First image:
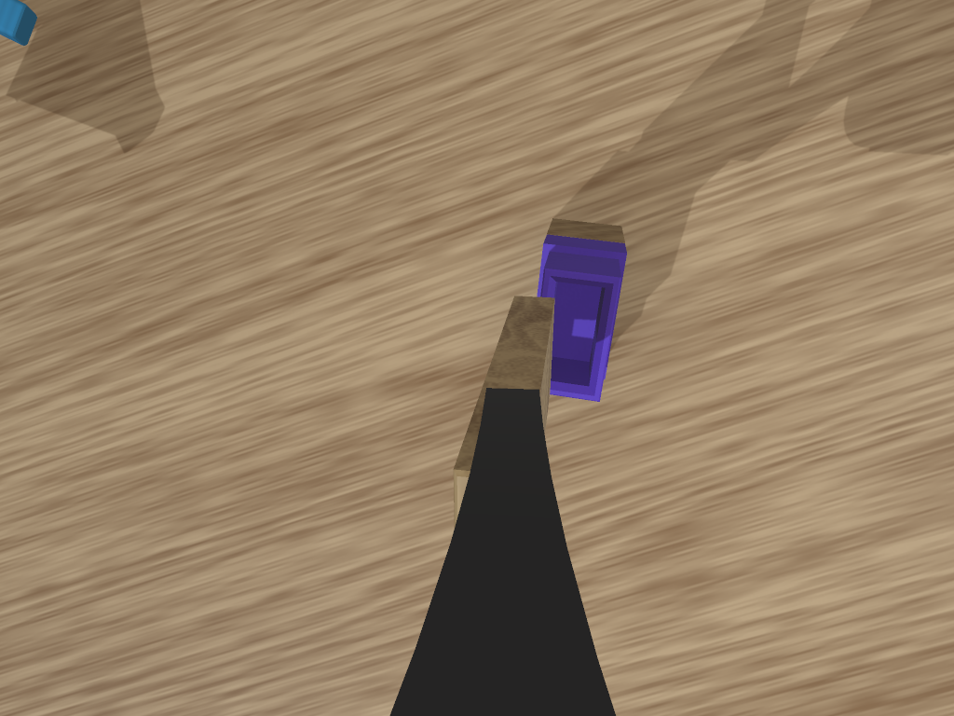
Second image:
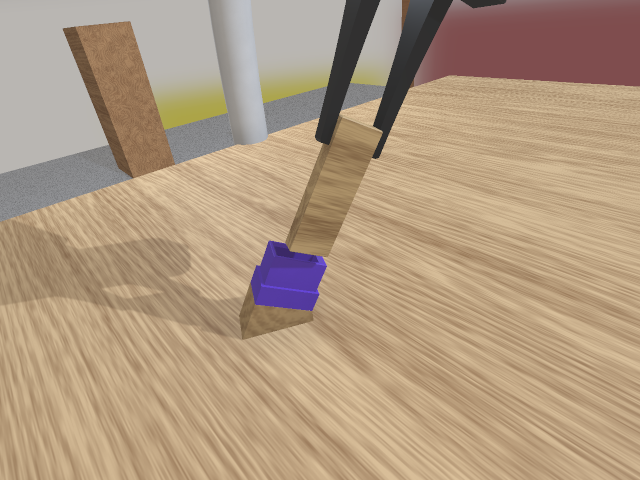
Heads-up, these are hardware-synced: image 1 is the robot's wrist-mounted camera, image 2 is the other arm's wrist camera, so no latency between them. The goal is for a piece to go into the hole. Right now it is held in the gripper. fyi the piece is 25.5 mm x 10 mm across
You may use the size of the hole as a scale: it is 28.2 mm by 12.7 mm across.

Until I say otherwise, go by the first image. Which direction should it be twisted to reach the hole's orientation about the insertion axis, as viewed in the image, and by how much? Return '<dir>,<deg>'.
clockwise,5
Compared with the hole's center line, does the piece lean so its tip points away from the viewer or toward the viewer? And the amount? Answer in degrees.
Toward, 1°
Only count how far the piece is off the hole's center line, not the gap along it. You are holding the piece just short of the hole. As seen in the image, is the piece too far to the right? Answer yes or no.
No
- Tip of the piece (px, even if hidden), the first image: [532, 343]
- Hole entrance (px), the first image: [572, 337]
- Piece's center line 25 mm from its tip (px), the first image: [524, 385]
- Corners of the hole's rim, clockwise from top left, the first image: [555, 283], [605, 289], [588, 389], [542, 382]
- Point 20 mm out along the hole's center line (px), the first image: [569, 366]
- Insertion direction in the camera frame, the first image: [0.17, -0.37, 0.91]
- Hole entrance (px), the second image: [298, 252]
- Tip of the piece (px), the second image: [306, 250]
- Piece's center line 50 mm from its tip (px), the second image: [337, 174]
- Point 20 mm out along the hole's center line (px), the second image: [308, 225]
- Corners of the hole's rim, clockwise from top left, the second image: [275, 243], [315, 251], [320, 261], [278, 254]
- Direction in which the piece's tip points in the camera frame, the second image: [-0.36, 0.85, 0.37]
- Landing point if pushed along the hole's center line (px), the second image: [302, 261]
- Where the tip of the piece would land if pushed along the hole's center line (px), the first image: [535, 333]
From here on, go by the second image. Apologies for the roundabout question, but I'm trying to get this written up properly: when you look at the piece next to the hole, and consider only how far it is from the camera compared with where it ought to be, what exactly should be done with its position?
Move it farther from the camera
